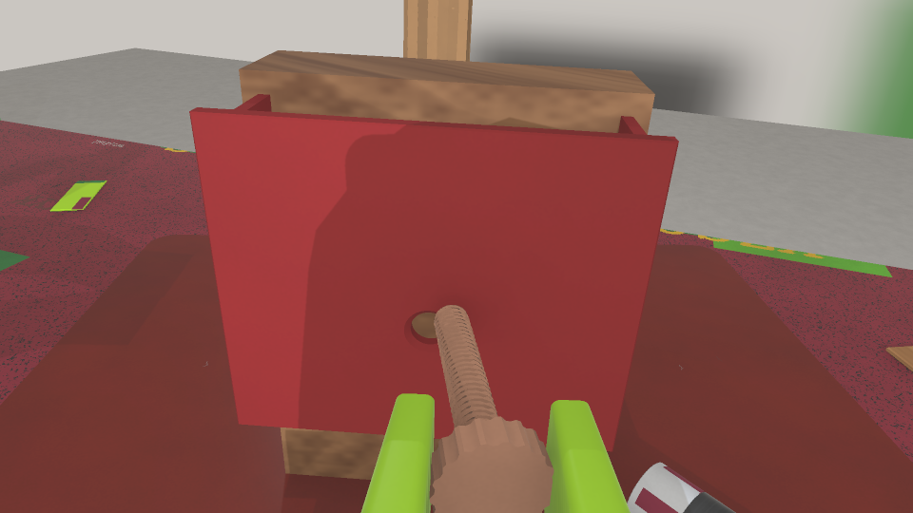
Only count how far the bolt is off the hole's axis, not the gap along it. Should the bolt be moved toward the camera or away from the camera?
away from the camera

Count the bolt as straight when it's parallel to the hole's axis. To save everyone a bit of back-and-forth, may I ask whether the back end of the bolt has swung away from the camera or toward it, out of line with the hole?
Toward

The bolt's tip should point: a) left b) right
b

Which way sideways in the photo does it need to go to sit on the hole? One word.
left

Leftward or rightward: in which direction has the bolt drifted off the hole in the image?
Rightward

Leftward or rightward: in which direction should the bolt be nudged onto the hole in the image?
Leftward
